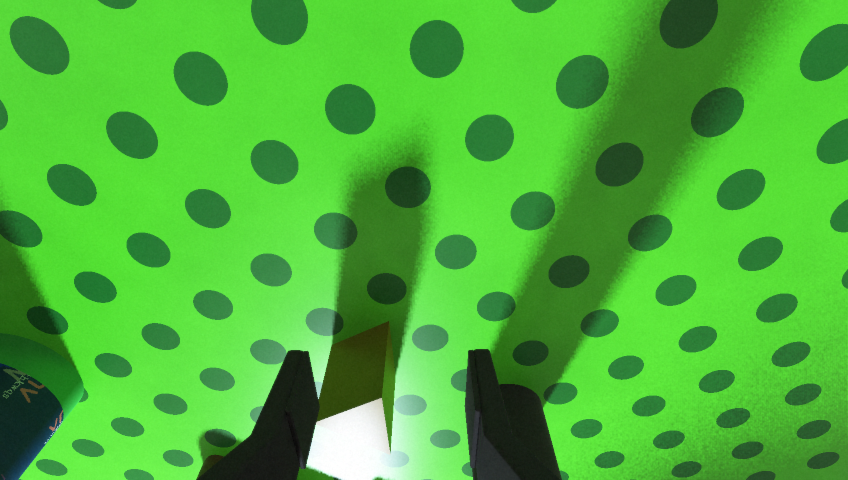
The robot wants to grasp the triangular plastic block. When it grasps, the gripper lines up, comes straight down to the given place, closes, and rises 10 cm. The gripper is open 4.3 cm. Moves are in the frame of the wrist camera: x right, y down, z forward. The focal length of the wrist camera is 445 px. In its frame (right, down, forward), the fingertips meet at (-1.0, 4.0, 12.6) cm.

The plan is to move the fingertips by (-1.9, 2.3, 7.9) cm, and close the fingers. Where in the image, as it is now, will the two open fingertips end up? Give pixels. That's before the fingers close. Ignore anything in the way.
(315, 377) and (409, 376)

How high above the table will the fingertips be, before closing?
0.9 cm

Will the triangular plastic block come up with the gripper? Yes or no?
Yes

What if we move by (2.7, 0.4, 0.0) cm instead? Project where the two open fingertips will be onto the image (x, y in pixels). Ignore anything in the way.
(409, 394) and (561, 393)

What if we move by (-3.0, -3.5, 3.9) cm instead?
(261, 251) and (376, 250)
